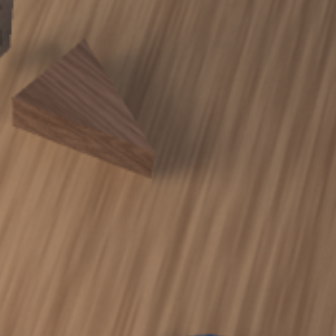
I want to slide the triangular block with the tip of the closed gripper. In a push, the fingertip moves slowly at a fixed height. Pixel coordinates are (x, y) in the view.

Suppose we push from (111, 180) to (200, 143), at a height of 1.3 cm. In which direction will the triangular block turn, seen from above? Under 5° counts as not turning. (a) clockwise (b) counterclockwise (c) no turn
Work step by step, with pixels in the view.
In the view, it goes mostly right.
The center of mass is at (82, 109).
The push's line passes below the center of mass.
Pushing right, below the center of mass, turns it counterclockwise.
Answer: b
